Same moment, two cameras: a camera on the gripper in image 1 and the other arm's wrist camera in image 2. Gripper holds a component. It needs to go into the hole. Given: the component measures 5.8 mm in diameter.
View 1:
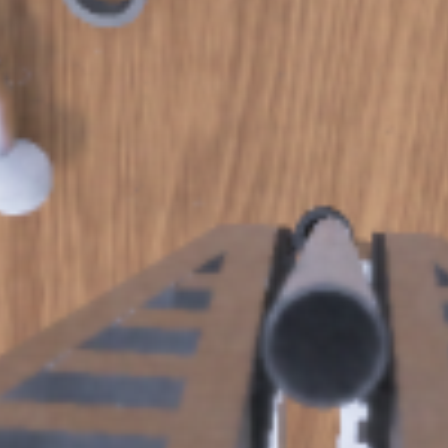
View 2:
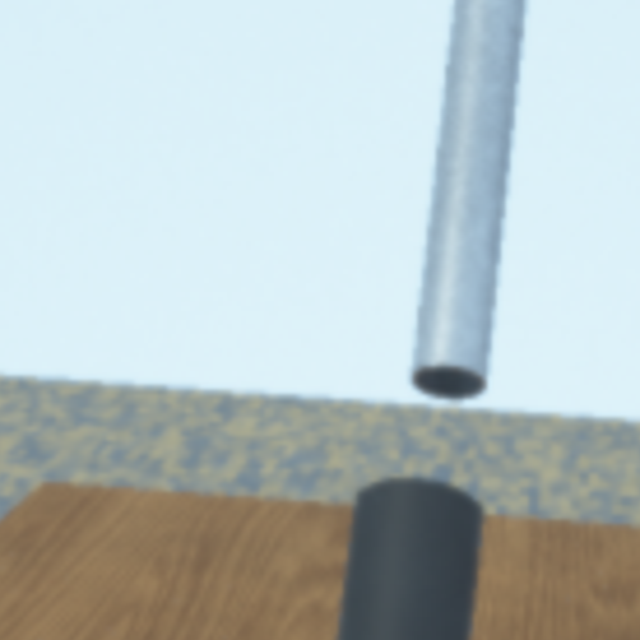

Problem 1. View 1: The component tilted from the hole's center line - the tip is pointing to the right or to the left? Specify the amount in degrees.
0°

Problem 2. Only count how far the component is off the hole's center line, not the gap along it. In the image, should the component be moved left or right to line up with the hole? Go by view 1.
Left

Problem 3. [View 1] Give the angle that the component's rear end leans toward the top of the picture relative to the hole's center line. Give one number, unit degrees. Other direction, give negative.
0
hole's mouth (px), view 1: [323, 238]
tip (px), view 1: [330, 237]
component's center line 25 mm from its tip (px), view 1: [330, 242]
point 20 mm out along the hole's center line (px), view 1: [323, 241]
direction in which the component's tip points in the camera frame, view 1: [0.01, -0.02, 1.00]
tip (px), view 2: [448, 383]
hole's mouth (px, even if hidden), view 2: [420, 502]
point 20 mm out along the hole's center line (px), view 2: [448, 258]
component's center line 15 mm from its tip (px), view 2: [468, 205]
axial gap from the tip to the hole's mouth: 10 mm
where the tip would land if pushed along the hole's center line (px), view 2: [434, 506]
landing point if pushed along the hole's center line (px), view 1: [330, 235]

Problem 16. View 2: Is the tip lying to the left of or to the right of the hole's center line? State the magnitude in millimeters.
1 mm right

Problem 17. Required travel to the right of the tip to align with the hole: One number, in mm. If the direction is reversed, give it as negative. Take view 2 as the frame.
-1
